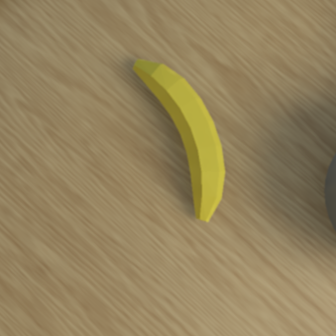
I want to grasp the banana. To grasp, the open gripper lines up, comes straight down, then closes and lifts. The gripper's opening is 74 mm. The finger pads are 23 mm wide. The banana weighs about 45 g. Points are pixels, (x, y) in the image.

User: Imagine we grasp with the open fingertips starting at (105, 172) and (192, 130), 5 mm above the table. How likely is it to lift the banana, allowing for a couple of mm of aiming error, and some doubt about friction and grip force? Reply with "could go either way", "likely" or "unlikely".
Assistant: unlikely
